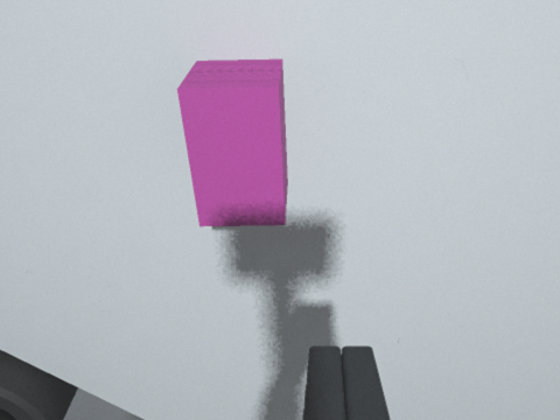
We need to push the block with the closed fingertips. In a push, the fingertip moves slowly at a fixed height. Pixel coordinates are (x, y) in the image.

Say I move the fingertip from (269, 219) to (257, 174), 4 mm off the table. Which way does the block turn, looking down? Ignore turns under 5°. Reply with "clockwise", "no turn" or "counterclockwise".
no turn
